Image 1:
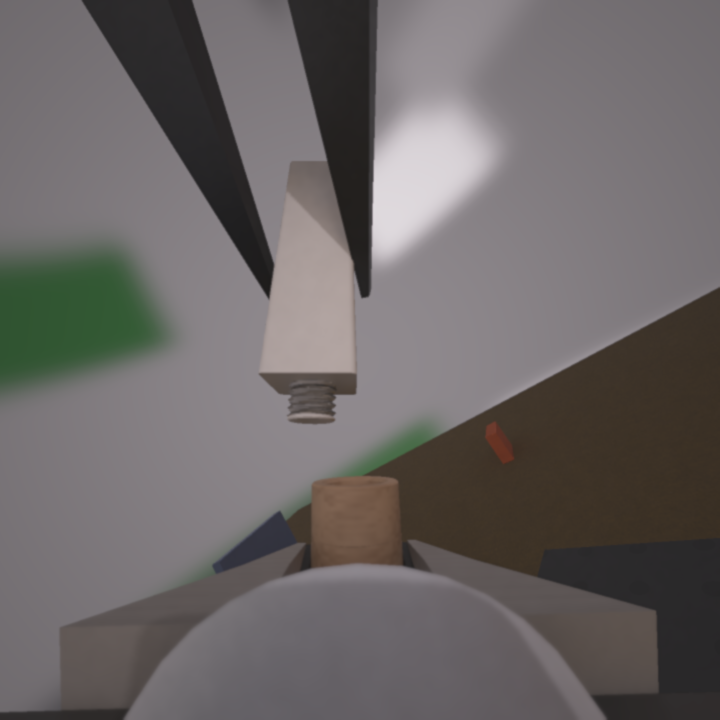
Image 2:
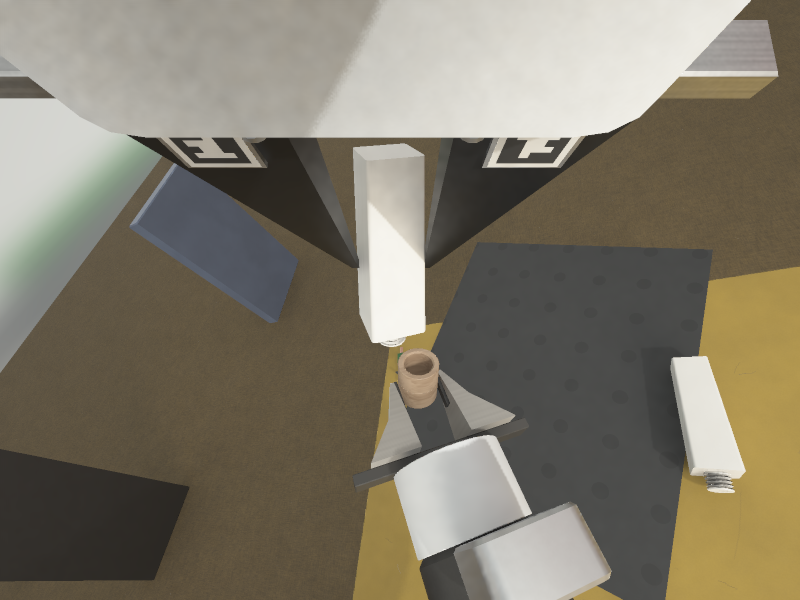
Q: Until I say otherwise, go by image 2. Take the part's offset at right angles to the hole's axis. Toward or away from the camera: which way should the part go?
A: Toward the camera
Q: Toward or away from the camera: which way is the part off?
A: Away from the camera
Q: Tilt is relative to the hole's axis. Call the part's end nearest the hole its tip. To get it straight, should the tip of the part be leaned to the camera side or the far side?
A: Lean it 5° to the far side.
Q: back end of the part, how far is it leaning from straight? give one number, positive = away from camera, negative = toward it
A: +5°
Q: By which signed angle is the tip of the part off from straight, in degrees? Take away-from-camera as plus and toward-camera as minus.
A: -5°
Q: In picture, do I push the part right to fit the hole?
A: Yes
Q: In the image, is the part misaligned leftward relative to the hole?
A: Yes
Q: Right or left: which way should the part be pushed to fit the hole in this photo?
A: It should be pushed to the right.
